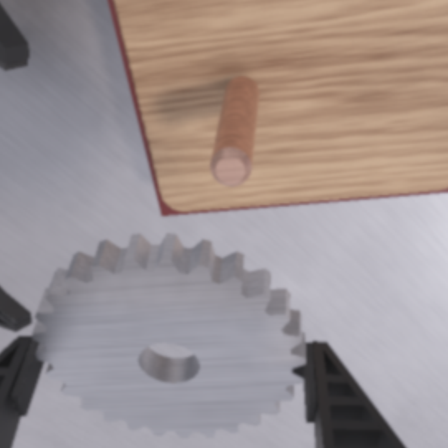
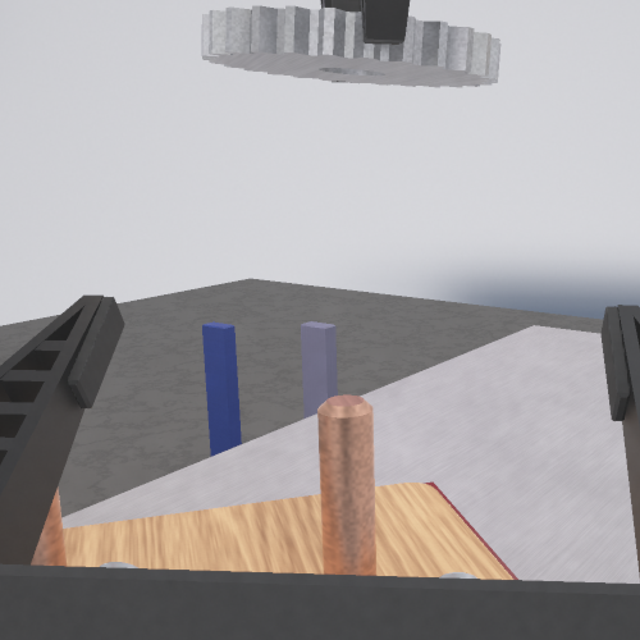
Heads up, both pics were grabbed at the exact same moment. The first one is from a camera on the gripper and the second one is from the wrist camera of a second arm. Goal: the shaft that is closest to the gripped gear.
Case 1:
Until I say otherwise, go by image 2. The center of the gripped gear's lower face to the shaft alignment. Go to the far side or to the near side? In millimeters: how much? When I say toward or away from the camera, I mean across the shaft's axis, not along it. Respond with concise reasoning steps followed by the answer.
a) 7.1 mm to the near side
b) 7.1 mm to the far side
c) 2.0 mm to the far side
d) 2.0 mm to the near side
Image 2: leading end at [352, 71], shaft at [345, 400]
Image 1: leading end at [173, 338], shaft at [230, 170]
Let g be the gap along the axis, d the offset away from image 2's camera, and s the offset to the right in image 2
s ≈ 3.3 mm
In image 2 it looks 66.2 mm out along the axis: 0.96 g + 0.3 d = 66.2
In image 1 it looks -6.9 mm across the axis (right is positive): 1.0 d + 0.05 s = -6.9
Solving: g = 71.2 mm, d = -7.1 mm
Answer: b
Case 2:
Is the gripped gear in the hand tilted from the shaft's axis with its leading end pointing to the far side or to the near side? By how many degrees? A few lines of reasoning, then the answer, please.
If it were straight, the gripped gear would be seen about 94° from end-on
It's seen about 95° from end-on
Its rear end leans 95 - 94 = 1° to the far side, so its leading end points to the near side
Answer: Near side, 1°
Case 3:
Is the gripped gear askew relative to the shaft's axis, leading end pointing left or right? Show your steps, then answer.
Leading end at [352, 71]
10 mm back along its center line: [354, 19]
If it were straight, that would be at [351, 19]
The difference has a component of 3.7 px right
At about 5.03 px/mm, that's 3.7 / 5.03 = 0.7 mm
Its rear end leans asin(0.7 / 10) = 4° that way, so its leading end points left
Answer: Left
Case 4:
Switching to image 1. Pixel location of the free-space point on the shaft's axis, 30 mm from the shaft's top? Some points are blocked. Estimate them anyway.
[221, 226]
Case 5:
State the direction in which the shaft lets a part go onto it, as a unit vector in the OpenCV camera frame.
[0.08, -0.72, 0.68]
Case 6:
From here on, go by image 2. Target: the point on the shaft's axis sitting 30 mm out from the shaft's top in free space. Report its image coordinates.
[341, 270]
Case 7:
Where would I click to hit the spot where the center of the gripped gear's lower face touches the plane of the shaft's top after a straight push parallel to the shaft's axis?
[360, 409]
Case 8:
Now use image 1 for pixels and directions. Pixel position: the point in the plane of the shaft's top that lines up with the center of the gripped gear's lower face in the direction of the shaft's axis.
[206, 177]
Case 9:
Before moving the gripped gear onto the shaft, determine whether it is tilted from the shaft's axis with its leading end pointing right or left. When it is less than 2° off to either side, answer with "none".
none
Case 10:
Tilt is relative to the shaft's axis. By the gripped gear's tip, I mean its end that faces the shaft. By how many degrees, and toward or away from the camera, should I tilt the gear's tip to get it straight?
4 degrees, away from the camera.
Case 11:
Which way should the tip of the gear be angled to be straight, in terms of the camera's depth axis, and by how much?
Away from the camera, 4°
